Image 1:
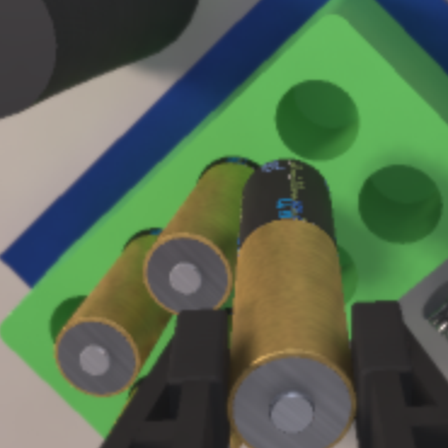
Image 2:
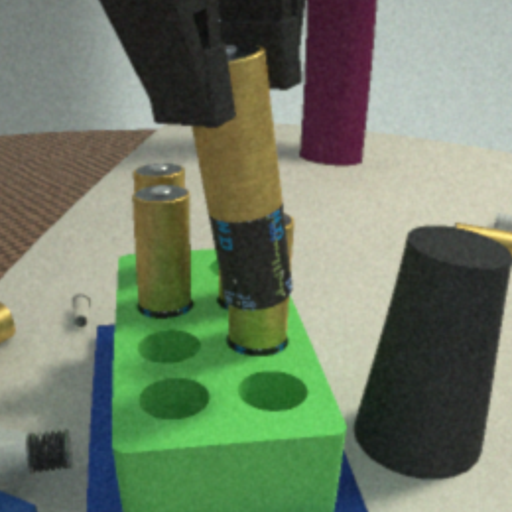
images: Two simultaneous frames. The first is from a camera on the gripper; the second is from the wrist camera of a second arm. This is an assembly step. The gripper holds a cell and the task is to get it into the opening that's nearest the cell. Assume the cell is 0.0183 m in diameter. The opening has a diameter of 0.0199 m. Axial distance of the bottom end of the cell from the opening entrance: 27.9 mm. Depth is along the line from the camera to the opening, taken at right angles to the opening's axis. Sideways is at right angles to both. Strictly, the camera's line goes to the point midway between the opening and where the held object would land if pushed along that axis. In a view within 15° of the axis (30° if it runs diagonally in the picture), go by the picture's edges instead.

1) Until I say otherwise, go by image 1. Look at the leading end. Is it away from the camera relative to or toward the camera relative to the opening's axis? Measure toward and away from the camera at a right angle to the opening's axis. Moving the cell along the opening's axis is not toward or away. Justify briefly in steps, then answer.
Image 1: leading end at (286, 198), opening at (317, 120)
Image 2: leading end at (258, 291), opening at (272, 390)
Let g be the gap along the axis, d the offset away from image 1's camera, and s the offset to the right in image 1
s ≈ 1.2 mm
In image 1 it looks 17.1 mm out along the axis: 0.35 g + 0.94 d - 0.01 s = 17.1
In image 2 it looks 26.2 mm out along the axis: 0.82 g + 0.48 d - 0.31 s = 26.2
Solving: g = 27.8 mm, d = 7.8 mm
=> Away
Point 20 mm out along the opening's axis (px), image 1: (302, 150)
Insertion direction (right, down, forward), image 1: [0.13, -0.21, 0.97]
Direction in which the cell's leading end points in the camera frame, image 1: [-0.07, -0.27, 0.96]
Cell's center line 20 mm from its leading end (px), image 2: (248, 226)
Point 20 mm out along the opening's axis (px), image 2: (276, 328)
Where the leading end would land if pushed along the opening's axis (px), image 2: (255, 377)
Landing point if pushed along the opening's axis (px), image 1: (308, 151)
